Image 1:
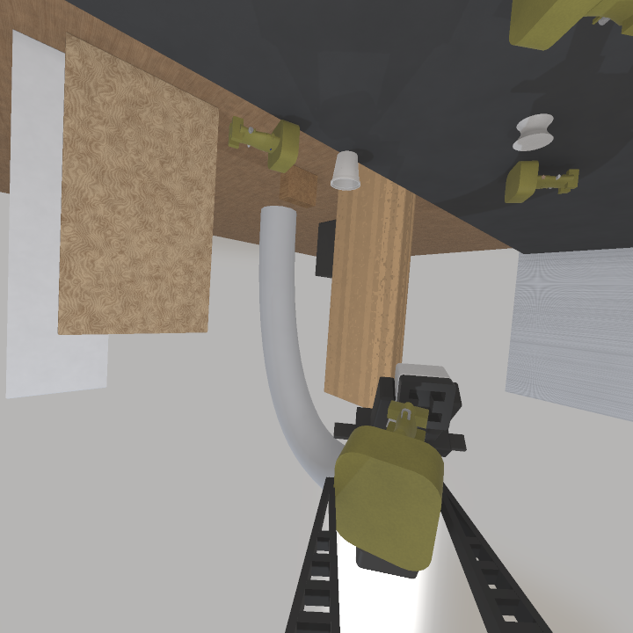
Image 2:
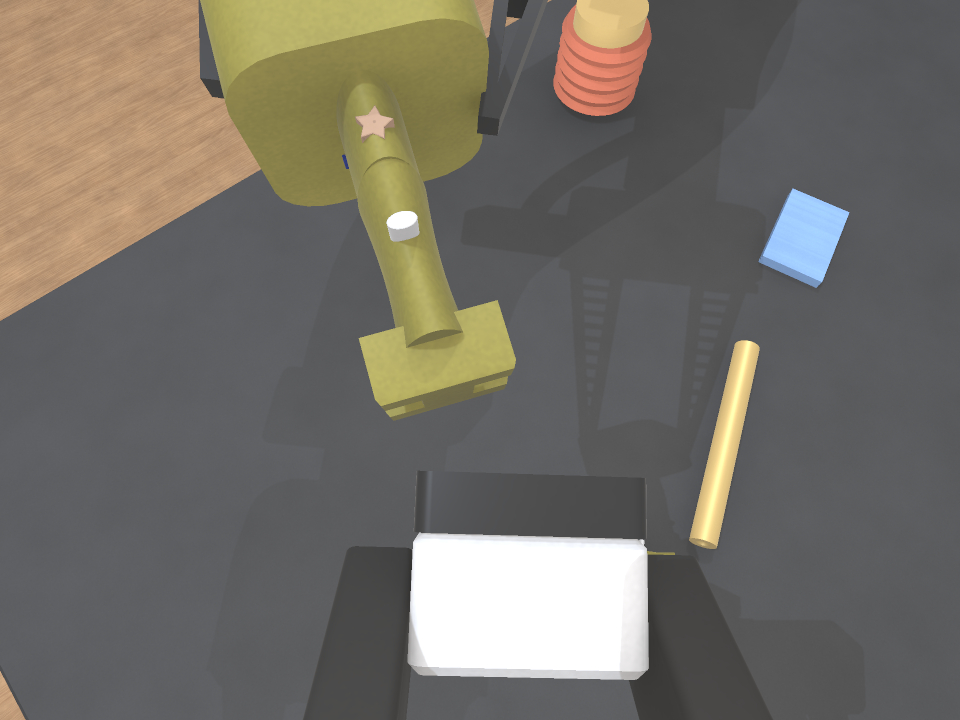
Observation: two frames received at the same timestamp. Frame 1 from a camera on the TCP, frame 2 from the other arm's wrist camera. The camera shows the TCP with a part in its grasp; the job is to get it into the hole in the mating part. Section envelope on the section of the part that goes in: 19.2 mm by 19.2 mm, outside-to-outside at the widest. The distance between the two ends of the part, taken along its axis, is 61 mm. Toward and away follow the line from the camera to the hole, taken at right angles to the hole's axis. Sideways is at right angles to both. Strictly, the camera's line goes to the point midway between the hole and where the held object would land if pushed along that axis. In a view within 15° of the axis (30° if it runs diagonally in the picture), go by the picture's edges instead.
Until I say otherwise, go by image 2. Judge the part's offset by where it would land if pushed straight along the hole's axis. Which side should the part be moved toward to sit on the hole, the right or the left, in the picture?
right
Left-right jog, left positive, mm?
-10.9 mm
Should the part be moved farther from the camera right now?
Yes
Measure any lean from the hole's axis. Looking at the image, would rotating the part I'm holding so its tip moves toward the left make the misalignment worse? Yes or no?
No
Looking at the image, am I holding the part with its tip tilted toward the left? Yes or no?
No
